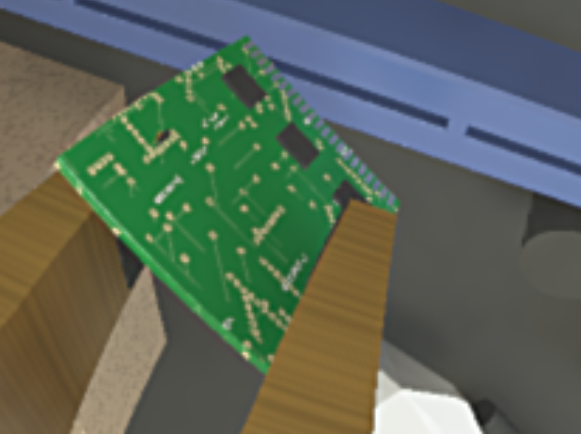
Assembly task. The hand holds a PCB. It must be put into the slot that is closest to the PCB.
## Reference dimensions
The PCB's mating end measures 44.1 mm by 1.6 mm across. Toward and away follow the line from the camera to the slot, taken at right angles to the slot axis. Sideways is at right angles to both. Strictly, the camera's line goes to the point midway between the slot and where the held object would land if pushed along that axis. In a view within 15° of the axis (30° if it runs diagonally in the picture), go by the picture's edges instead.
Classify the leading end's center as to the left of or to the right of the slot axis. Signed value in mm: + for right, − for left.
-0.2
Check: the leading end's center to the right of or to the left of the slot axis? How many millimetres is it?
0.2 mm left
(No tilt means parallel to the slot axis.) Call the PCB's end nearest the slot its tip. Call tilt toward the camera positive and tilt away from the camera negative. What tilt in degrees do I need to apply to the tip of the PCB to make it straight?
+13°
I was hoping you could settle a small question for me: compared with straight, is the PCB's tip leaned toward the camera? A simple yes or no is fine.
No
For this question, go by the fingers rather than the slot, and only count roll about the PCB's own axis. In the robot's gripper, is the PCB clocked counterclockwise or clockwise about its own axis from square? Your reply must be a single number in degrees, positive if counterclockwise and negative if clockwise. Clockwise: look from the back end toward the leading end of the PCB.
-30
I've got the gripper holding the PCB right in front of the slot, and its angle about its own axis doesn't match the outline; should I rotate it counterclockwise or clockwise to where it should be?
Rotate it 30° counterclockwise.
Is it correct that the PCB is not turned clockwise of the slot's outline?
No
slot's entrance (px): x=343, y=88
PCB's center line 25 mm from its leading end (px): x=265, y=180
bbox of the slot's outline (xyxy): [247, 50, 448, 129]
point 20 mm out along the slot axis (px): x=304, y=149
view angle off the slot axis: 40 degrees
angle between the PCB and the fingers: 16 degrees
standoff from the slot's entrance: 11.6 mm
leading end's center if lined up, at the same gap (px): x=321, y=122
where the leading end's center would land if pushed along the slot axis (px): x=342, y=88
